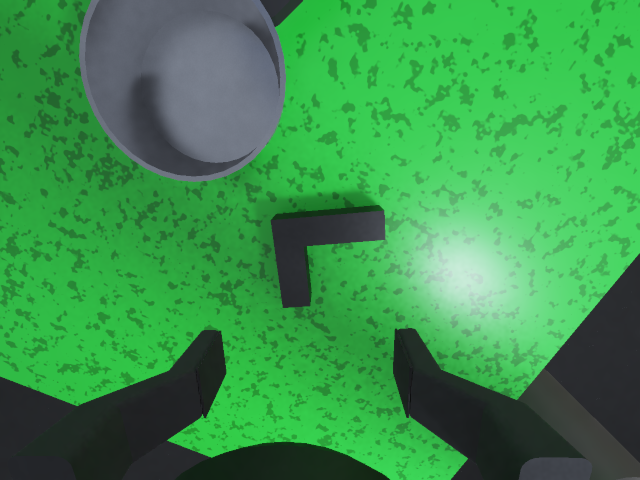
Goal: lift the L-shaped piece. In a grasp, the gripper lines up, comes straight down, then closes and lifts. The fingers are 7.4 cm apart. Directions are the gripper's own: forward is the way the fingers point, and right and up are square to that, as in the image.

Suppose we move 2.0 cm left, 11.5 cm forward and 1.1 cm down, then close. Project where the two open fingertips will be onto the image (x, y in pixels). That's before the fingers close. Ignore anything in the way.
(247, 275) and (338, 274)

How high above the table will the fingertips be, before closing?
2.3 cm

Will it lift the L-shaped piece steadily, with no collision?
Yes
